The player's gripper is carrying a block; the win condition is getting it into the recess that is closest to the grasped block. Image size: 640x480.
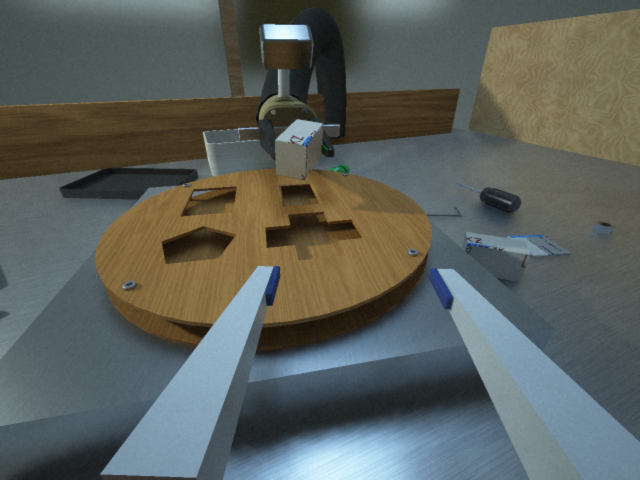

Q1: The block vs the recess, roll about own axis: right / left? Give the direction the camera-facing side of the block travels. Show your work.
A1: Across its bottom, its midline runs from (287, 162) to (313, 167)
Matched to the recess, that would run from (286, 165) to (313, 164)
So it's rolled about 27° left
Answer: left
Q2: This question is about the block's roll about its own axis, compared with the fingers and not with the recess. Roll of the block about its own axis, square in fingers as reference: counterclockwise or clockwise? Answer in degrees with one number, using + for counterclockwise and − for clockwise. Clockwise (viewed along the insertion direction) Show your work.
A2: Across its bottom, its midline runs from (287, 162) to (313, 167)
Square in the fingers, that would run from (286, 165) to (313, 164)
So it's rolled about 27° clockwise
Answer: -27
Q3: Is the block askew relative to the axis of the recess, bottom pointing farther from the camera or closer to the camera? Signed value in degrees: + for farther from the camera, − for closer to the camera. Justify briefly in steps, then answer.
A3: If it were straight, the block would be seen about 74° from end-on
It's seen about 63° from end-on
Its back end leans 74 - 63 = 11° closer to the camera, so its bottom points farther from the camera
Answer: 11
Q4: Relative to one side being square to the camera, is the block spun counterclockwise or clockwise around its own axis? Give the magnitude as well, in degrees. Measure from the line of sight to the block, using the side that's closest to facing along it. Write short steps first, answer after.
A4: Across its bottom, its midline runs from (287, 162) to (313, 167)
Square to the camera, that would run from (286, 164) to (313, 165)
So it's rolled about 18° clockwise
Answer: 18° clockwise
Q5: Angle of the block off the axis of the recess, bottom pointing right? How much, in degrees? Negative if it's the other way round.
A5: -3
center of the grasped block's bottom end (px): (300, 165)
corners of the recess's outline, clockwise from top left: (280, 184), (309, 182), (320, 202), (285, 205)
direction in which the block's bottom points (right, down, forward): [-0.06, 0.76, 0.65]
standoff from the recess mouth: 32.2 mm
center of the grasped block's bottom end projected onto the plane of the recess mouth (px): (301, 199)
